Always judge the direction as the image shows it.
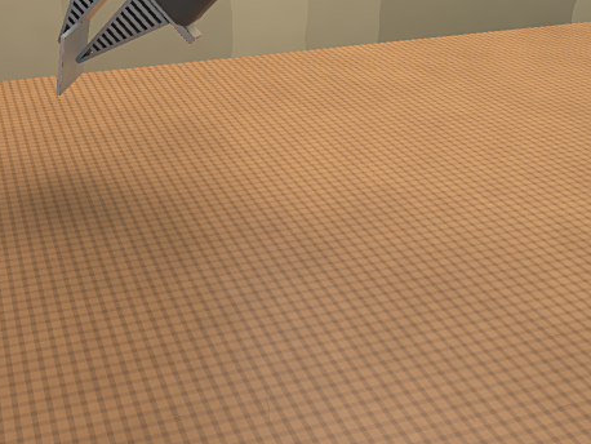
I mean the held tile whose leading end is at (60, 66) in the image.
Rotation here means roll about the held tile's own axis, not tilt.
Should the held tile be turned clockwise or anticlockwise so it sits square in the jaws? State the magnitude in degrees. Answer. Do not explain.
clockwise, 29°
